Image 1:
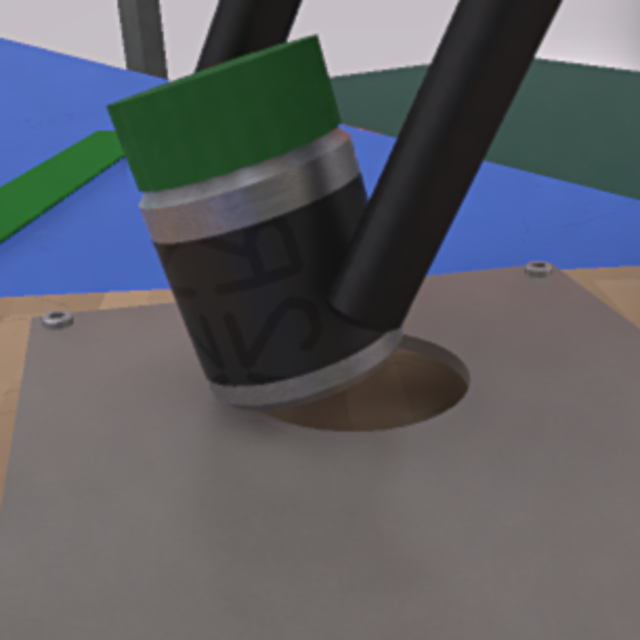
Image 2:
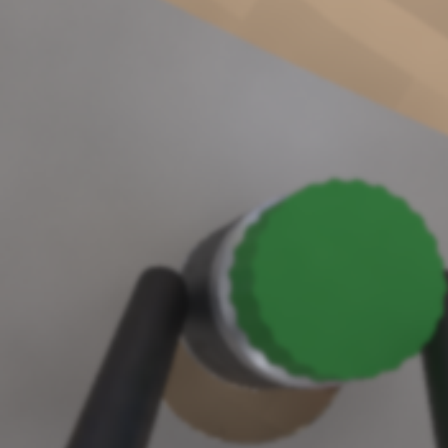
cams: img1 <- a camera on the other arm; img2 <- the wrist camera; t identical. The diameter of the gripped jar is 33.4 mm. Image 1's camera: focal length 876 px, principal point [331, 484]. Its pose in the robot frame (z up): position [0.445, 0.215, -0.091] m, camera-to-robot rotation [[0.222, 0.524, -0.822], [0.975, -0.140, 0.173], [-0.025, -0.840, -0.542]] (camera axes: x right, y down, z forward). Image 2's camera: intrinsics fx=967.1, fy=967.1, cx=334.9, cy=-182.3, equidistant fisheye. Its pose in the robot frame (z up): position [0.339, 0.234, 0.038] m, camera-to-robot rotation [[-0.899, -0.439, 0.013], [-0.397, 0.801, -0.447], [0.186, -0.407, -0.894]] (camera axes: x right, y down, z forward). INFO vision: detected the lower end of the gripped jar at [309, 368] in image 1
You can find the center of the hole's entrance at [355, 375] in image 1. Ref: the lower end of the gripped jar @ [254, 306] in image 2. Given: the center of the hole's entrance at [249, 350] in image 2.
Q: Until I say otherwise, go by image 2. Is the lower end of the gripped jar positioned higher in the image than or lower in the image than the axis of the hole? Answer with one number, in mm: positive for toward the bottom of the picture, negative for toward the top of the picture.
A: -9.4
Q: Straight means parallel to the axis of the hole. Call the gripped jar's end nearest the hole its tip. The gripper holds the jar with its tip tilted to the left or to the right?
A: The tip is tilted to the left.
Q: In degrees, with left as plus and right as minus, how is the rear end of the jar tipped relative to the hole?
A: -12.2°
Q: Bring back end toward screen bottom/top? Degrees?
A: Toward screen bottom, 9.8°
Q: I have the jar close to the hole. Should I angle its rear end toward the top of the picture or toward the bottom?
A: Bottom
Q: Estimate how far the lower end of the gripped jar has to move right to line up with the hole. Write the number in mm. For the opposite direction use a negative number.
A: -0.4
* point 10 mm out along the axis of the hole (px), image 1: [354, 321]
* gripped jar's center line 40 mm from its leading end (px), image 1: [228, 120]
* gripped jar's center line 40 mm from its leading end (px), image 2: [334, 283]
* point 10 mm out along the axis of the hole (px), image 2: [254, 356]
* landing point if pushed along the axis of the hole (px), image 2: [251, 304]
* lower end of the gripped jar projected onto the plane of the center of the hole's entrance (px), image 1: [310, 390]
